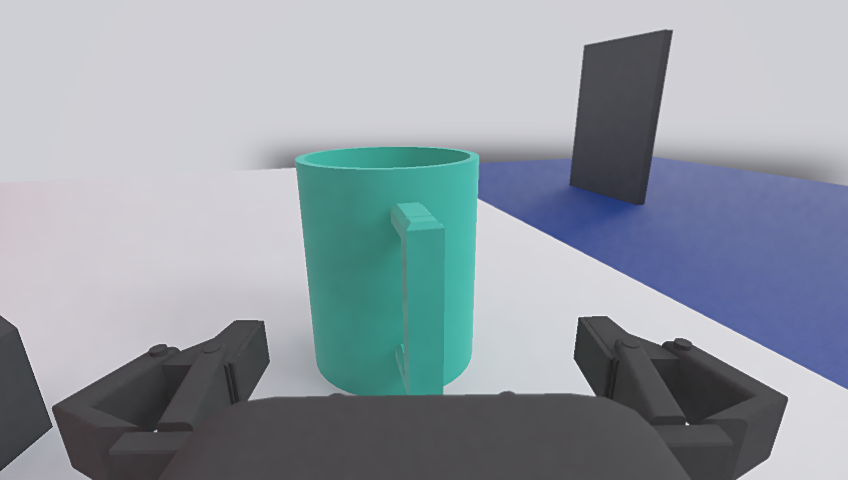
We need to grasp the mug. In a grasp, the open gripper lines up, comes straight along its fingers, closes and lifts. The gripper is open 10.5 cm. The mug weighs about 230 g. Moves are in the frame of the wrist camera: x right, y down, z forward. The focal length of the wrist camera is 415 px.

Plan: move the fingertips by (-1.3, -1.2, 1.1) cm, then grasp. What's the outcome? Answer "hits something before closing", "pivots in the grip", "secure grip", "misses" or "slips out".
secure grip

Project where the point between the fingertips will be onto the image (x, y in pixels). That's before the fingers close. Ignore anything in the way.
(385, 298)

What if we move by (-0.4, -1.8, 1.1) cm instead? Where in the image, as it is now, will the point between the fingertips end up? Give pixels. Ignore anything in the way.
(411, 282)

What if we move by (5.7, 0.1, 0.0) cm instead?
(587, 342)

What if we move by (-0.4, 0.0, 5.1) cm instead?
(413, 313)
